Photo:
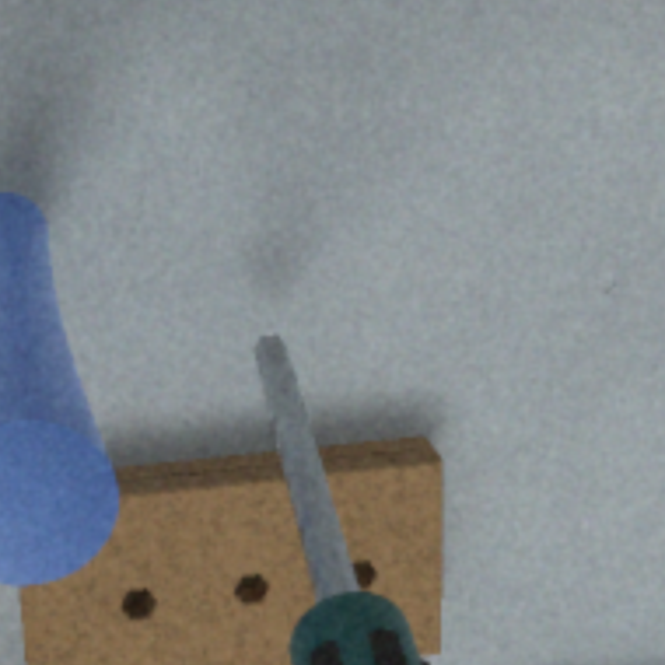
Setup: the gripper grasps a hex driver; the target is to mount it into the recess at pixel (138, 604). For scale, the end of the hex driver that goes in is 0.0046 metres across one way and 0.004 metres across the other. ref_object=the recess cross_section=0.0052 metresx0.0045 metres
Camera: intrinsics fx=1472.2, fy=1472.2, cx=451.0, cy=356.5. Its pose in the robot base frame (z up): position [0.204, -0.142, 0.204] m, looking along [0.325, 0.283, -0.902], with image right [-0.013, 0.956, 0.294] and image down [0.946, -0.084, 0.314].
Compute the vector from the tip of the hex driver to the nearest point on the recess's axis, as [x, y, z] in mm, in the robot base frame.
[37.9, -19.9, 0.0]

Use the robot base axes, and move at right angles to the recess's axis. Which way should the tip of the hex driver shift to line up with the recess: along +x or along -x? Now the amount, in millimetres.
37.9 mm +x

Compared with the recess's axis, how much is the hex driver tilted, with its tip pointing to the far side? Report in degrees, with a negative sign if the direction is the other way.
-3.9

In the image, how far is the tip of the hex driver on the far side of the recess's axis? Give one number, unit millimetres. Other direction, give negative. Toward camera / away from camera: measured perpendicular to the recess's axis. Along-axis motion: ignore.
-31.0

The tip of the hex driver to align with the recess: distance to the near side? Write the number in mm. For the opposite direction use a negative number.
-31.0

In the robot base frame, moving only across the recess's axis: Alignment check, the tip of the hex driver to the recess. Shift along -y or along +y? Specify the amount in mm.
19.9 mm -y

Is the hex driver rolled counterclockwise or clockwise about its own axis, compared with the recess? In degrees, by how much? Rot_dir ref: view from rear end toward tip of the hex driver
Unclear from this view: somewhere between 21.0° clockwise and 8.0° counterclockwise. I'd look again from closer, or from another side.

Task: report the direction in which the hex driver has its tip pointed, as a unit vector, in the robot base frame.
[-0.09, 0.08, -0.99]

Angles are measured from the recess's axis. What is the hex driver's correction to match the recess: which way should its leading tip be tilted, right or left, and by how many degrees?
Left, 5.7 degrees

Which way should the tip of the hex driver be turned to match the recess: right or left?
Left

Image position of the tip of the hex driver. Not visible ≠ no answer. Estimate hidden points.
[270, 347]

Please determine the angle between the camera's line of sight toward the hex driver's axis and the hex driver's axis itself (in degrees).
24.4

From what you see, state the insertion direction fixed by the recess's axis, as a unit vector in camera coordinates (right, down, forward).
[-0.29, -0.31, 0.90]

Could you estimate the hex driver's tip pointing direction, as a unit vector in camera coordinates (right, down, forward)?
[-0.22, -0.41, 0.89]

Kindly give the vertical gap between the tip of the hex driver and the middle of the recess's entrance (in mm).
1.3

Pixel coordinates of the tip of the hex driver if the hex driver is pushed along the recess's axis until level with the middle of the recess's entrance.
[268, 344]

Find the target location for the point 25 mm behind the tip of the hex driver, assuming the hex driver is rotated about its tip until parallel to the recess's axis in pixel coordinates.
[307, 410]

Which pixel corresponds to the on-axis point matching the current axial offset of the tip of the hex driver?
[139, 608]
